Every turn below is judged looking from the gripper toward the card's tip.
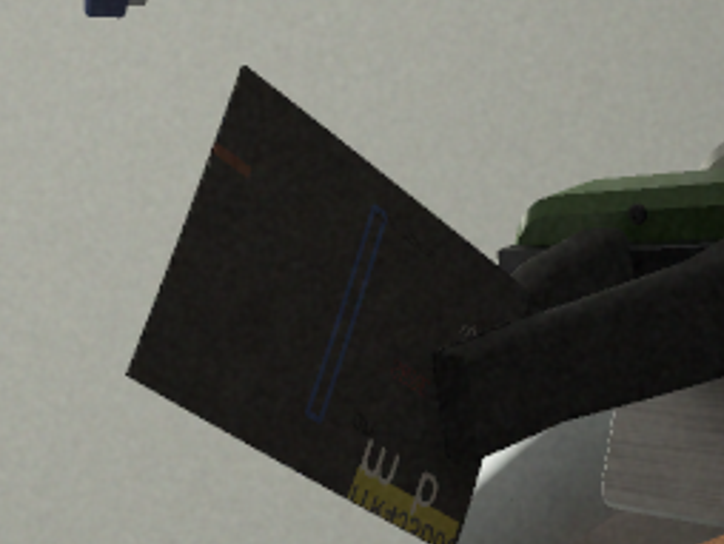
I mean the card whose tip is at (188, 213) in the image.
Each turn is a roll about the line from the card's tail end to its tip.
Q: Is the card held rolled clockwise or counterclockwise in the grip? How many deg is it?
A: Clockwise, 6.0 degrees
